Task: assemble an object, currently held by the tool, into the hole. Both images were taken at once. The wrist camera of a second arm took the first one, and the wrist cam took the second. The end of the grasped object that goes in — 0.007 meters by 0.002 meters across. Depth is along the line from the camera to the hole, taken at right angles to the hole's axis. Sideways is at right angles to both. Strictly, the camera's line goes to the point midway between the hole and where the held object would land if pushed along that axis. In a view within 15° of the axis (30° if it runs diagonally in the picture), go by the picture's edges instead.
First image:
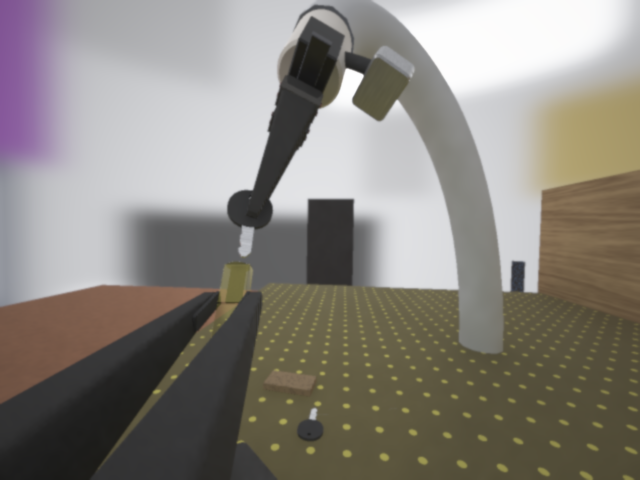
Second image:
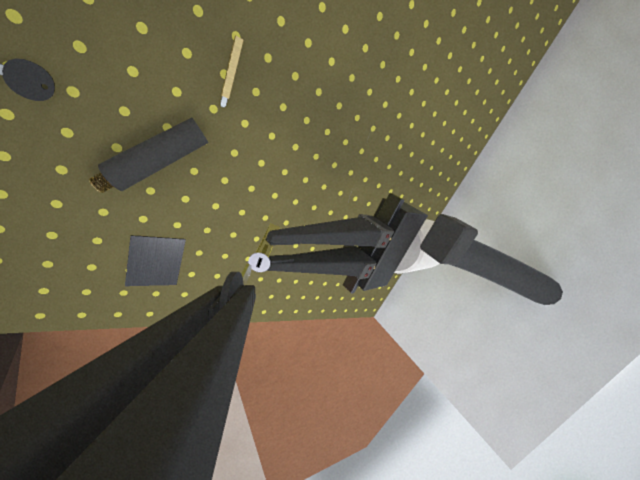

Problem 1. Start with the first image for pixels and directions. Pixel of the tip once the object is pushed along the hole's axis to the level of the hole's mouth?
[241, 270]

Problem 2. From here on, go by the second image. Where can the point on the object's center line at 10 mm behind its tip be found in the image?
[245, 275]

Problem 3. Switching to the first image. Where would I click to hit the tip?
[243, 257]

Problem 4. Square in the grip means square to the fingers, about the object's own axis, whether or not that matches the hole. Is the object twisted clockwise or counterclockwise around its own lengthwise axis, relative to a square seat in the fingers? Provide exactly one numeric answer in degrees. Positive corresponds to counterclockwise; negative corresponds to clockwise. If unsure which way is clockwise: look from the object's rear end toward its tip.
-4

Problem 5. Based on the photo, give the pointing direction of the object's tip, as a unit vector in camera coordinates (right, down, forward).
[0.00, 0.87, -0.50]

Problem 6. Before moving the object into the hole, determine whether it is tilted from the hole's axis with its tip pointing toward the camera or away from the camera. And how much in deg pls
0°

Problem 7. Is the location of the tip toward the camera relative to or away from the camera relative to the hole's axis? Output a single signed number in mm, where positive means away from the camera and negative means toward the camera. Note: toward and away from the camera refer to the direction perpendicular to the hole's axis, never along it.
3.9

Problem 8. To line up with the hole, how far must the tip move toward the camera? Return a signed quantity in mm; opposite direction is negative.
3.9

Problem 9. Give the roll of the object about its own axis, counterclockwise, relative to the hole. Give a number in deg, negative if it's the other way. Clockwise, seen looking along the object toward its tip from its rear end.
19

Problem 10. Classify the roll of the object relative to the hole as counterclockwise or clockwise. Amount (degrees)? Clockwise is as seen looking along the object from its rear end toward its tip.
Counterclockwise, 19°

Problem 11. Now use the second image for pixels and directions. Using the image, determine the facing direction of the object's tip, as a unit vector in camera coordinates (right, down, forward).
[0.00, -0.41, 0.91]

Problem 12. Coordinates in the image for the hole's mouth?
[259, 262]

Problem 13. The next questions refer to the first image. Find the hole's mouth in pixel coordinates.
[239, 266]

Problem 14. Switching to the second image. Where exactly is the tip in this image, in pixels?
[249, 266]

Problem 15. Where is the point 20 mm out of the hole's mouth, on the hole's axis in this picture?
[251, 280]

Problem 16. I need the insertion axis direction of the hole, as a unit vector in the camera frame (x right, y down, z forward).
[0.00, -0.41, 0.91]

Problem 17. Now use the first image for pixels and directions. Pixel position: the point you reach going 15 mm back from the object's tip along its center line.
[246, 233]

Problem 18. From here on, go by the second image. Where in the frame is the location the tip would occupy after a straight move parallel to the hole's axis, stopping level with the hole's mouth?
[252, 260]

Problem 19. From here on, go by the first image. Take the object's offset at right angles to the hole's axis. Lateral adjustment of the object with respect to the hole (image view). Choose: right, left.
Left

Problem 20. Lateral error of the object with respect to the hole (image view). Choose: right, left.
Right

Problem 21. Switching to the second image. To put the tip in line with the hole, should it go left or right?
Right

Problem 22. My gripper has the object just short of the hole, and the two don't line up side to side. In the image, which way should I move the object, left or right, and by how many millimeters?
Right, 4.1 mm
